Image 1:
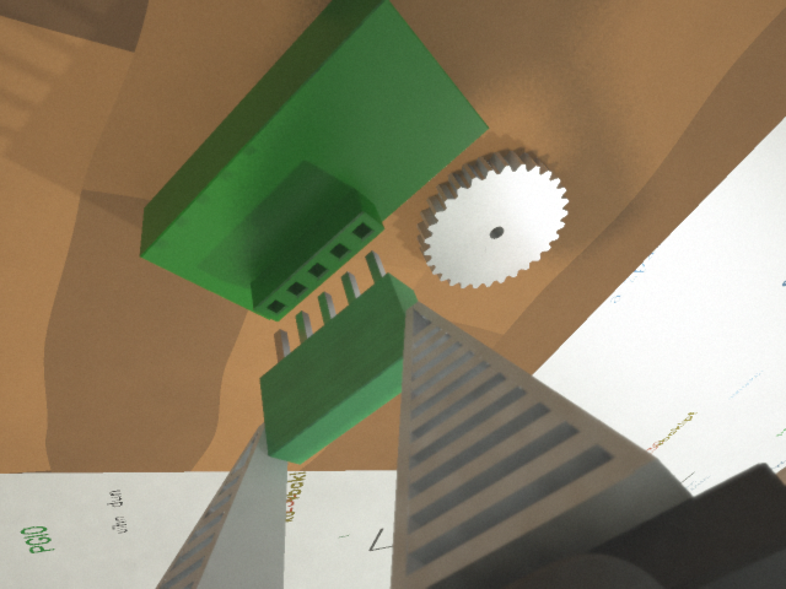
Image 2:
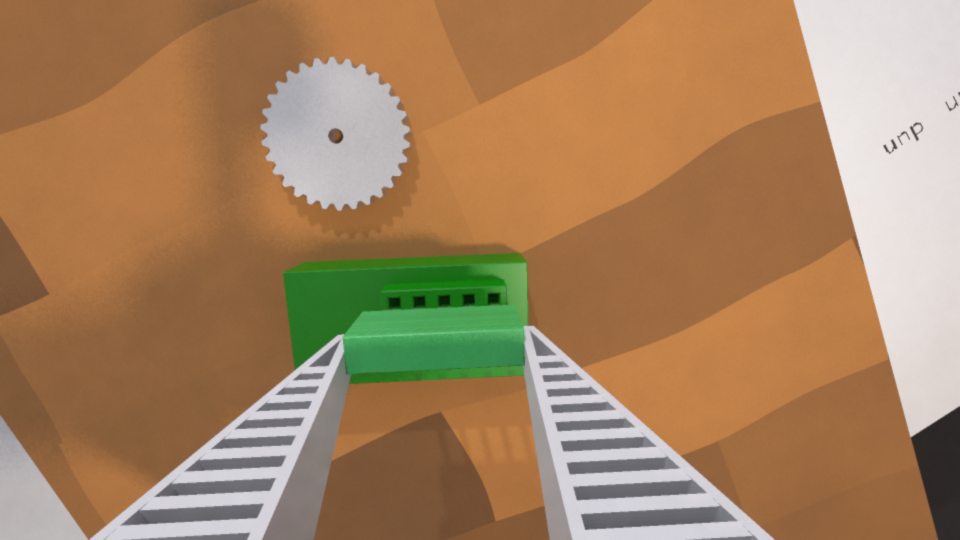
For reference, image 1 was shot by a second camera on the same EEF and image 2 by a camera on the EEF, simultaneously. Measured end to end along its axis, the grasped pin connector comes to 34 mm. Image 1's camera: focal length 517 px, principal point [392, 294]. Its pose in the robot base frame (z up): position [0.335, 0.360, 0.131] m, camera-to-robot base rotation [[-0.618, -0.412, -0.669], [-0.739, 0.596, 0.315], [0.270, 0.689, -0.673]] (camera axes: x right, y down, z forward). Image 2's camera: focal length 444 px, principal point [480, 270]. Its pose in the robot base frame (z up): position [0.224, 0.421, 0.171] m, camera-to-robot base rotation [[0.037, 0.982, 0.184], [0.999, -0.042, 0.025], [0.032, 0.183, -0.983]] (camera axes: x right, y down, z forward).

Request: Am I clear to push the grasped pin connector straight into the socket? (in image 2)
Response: Yes. It's lined up and straight, so push it straight in.
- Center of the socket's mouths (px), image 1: [317, 271]
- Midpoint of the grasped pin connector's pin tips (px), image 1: [324, 296]
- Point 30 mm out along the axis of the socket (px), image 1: [341, 361]
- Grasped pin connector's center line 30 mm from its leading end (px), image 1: [349, 396]
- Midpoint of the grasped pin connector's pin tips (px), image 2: [441, 310]
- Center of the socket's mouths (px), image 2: [444, 301]
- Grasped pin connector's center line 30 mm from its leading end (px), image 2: [435, 346]
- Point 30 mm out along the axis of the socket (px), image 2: [438, 331]
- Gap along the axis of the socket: 9.6 mm
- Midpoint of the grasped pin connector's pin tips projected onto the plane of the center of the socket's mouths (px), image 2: [443, 302]
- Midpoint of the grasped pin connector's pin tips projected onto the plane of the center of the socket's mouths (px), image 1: [317, 270]
